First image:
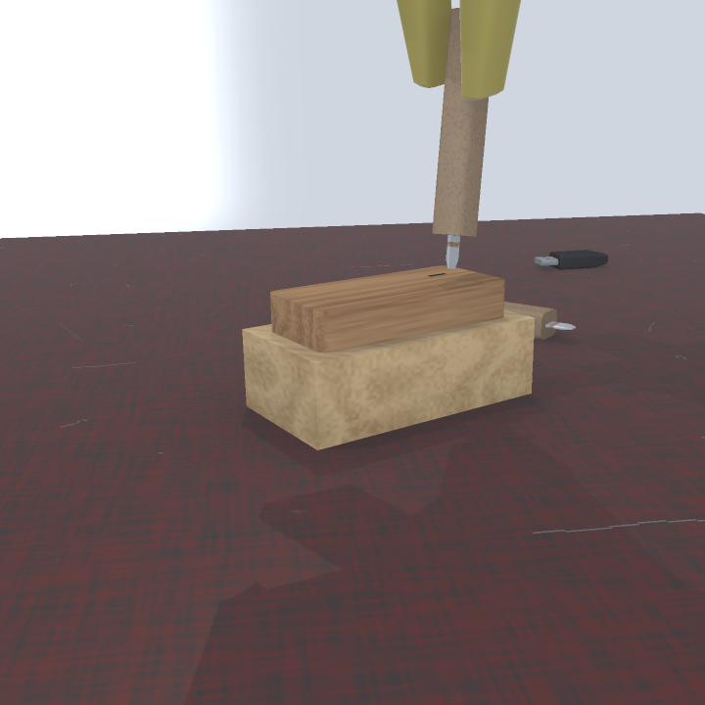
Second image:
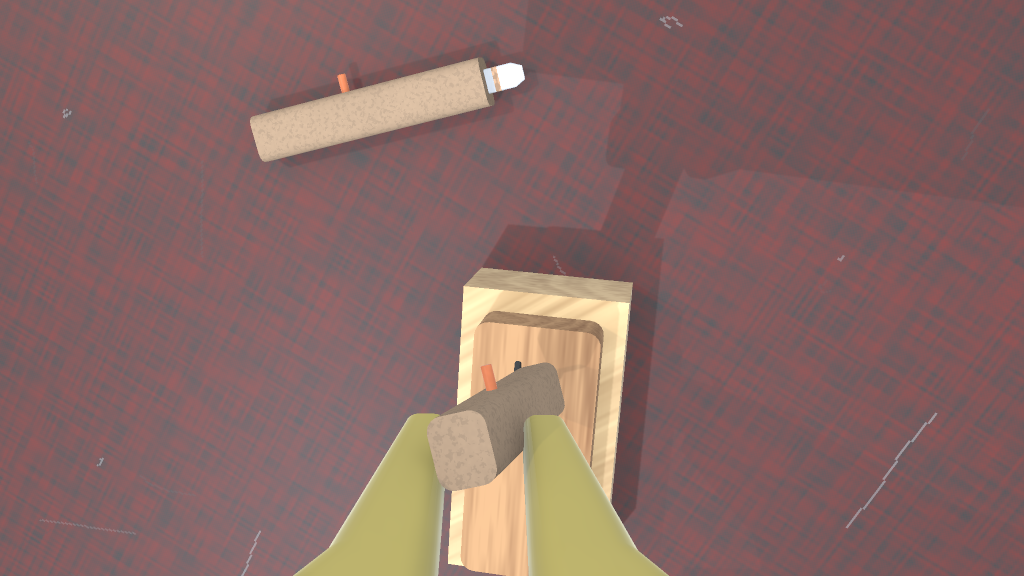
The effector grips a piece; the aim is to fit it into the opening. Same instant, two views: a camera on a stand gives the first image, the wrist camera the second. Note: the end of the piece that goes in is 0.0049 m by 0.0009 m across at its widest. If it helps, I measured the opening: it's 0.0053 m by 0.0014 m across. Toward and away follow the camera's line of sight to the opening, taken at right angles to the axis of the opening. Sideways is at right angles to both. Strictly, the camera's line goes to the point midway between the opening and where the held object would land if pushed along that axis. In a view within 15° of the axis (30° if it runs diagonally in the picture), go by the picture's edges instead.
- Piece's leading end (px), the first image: x=451, y=268
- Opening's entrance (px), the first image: x=437, y=274
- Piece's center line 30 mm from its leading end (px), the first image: x=462, y=135
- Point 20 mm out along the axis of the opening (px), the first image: x=437, y=189
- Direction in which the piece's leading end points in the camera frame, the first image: [-0.07, 0.99, 0.14]
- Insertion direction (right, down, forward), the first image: [0.02, 0.96, 0.29]
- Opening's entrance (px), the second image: x=517, y=374
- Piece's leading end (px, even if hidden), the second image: x=547, y=385
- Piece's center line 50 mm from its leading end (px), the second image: x=475, y=440
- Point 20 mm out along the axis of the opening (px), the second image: x=499, y=410
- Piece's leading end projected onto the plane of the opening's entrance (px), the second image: x=548, y=381
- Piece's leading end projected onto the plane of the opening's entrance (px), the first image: x=451, y=279
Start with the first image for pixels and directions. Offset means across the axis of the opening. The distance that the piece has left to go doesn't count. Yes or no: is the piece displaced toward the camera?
Yes
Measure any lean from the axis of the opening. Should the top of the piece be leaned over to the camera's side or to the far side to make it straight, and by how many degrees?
To the camera's side, 9 degrees.
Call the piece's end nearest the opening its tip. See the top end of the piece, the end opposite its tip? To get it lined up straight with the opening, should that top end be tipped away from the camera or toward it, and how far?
Toward the camera, 9 degrees.
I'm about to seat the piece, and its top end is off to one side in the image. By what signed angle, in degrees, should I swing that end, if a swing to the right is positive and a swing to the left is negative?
-4°
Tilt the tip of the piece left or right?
Right
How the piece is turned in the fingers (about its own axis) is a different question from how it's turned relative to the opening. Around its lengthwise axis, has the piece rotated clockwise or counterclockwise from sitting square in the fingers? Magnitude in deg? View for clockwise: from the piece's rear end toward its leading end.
Counterclockwise, 15°
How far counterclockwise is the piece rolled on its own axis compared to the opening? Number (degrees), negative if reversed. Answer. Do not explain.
20
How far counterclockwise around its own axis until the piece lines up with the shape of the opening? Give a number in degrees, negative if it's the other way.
-20
